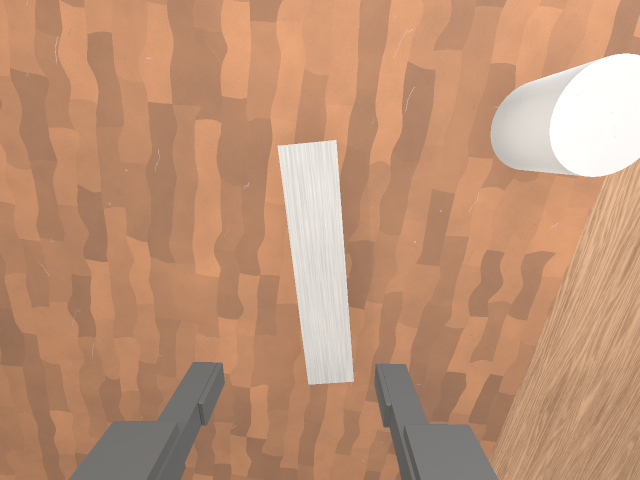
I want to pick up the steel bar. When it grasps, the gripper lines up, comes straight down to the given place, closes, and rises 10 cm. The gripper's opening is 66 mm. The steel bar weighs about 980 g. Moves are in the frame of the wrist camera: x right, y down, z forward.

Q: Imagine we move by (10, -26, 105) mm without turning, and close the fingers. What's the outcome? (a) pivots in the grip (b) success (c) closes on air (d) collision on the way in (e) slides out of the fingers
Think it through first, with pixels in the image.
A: Open fingertips: (279, 279) and (362, 279)
Their height above the table: 12 mm
Way in: clear.
The fingers overlap it by 3 mm from their tips.
Width at the pads: 41 mm
Once gripped, the pads press on it about 5° from head-on.
Weight: about 980 g
Center of mass: (320, 274), 3 mm horizontally from the middle of where it's gripped
The pads can hold that.
Answer: b

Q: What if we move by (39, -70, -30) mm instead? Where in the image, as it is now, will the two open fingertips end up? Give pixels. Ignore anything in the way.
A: (312, 203) and (510, 204)

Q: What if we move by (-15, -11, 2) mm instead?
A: (192, 345) and (340, 346)

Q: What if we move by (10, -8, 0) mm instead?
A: (246, 354) and (397, 355)

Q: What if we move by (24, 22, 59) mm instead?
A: (292, 364) and (395, 365)

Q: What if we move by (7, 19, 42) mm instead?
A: (259, 372) and (373, 373)

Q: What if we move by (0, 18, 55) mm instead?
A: (252, 361) and (358, 362)

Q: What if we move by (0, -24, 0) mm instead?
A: (224, 316) and (374, 317)

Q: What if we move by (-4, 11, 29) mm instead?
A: (234, 368) and (357, 369)
